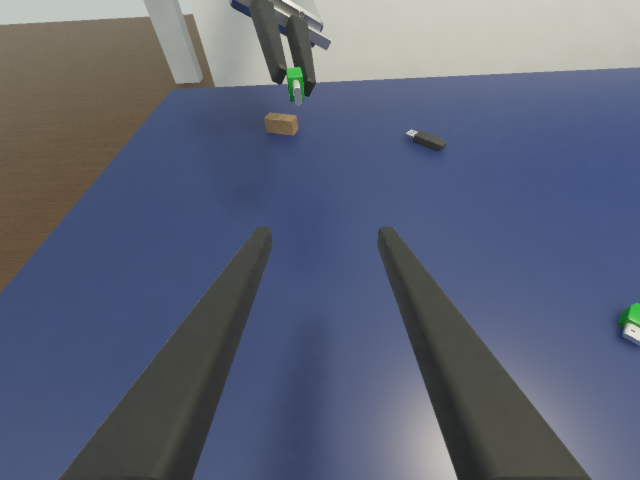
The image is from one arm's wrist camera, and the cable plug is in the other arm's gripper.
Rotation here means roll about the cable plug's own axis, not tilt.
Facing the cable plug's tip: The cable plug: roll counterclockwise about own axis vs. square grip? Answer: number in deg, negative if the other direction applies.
31
